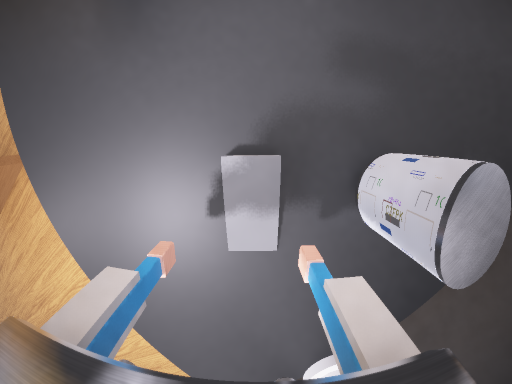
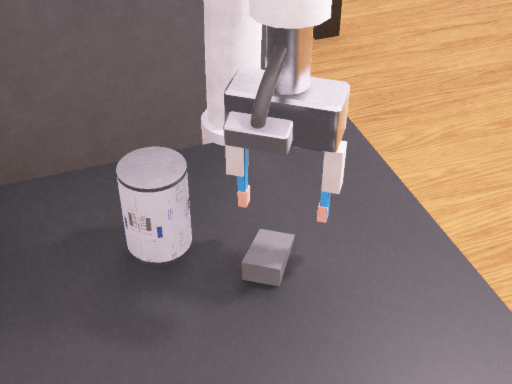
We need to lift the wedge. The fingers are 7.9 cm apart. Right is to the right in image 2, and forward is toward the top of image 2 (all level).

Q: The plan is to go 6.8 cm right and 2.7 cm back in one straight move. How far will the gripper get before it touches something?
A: All the way
